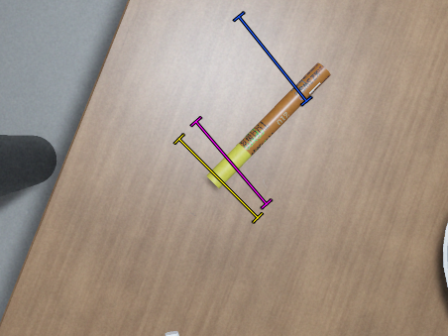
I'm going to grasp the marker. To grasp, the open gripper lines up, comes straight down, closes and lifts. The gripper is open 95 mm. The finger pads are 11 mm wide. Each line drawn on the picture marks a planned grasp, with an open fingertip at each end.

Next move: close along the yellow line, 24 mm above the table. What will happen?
The fingers miss it, and close on air.
